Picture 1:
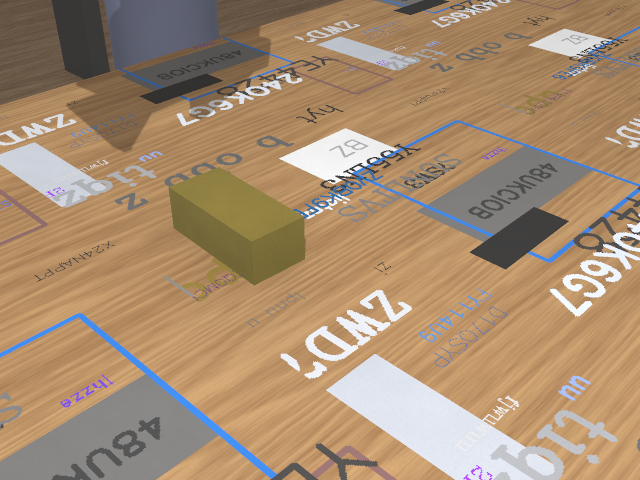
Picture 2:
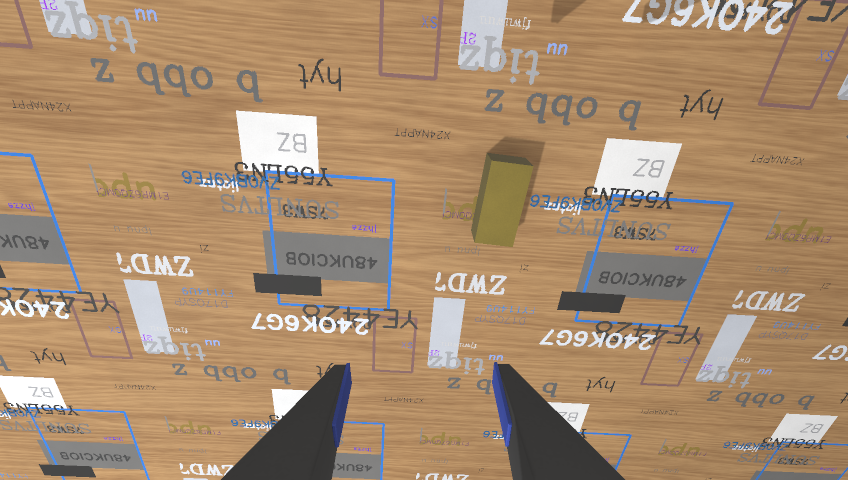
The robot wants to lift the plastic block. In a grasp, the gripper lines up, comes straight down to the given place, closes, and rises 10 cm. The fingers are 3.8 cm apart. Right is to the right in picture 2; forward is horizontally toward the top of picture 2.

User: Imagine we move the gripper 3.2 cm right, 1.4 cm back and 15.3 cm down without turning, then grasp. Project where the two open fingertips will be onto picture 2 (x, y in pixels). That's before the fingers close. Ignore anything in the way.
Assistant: [441, 210] and [502, 210]

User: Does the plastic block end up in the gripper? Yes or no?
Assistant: No

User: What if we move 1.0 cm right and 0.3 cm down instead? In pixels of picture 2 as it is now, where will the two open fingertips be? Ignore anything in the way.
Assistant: [387, 364] and [526, 364]

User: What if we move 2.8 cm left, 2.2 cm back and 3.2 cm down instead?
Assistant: [292, 354] and [396, 353]

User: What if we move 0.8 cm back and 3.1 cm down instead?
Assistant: [367, 322] and [476, 322]

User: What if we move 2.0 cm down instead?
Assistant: [361, 326] and [482, 326]
